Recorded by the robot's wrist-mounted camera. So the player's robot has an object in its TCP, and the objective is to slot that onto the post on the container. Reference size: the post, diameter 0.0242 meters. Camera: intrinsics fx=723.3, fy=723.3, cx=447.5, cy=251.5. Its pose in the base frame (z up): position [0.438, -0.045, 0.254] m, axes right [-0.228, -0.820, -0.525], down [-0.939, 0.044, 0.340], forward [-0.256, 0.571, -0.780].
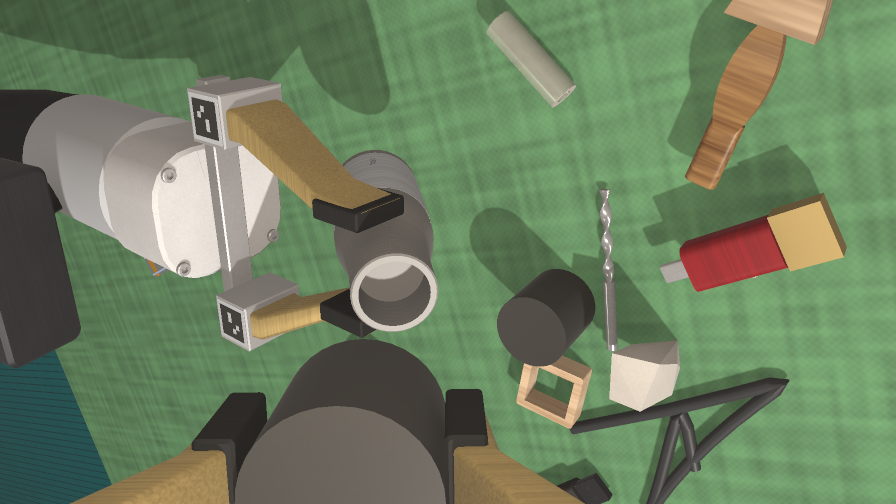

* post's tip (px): (394, 294)
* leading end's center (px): (365, 416)
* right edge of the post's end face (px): (436, 288)
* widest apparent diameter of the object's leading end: 163 px
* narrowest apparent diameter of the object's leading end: 152 px
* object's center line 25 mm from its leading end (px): (345, 486)
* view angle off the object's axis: 24.2°
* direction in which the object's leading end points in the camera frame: [0.00, -0.18, 0.98]
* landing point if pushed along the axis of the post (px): (352, 259)

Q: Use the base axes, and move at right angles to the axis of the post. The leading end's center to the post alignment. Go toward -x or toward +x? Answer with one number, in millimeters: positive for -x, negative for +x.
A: 13.2

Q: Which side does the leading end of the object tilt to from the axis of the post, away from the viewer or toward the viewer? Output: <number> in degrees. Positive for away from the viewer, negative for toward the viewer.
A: 14.7

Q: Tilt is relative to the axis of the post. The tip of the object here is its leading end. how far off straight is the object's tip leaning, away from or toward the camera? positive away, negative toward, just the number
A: +14.7°

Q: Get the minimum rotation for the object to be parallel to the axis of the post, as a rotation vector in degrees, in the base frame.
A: [6, -13, -9]

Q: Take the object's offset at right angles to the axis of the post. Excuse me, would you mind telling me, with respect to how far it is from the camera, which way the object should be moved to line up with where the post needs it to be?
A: Farther from the camera

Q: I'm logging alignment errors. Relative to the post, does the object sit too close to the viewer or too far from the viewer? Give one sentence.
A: It sits too close to the viewer.

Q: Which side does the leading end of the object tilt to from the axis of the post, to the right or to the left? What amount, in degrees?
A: right, 7.5°

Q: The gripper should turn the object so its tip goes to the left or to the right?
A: So the tip goes to the left.

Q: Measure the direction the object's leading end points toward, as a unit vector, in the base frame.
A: [-0.08, 0.55, -0.83]

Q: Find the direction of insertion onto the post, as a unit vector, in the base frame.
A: [0.19, 0.62, -0.76]
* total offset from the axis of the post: 15.8 mm
